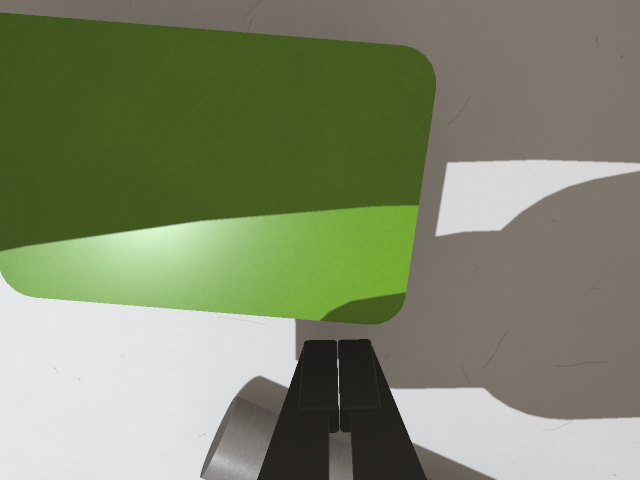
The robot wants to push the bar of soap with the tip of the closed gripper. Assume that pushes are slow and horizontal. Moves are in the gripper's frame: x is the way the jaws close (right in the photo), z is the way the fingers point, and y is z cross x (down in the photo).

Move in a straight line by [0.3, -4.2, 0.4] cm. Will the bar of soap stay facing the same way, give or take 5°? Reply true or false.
false

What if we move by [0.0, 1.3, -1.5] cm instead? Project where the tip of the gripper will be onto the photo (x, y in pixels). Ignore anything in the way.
[339, 429]

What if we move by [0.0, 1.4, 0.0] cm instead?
[337, 390]

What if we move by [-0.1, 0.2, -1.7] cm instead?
[334, 401]
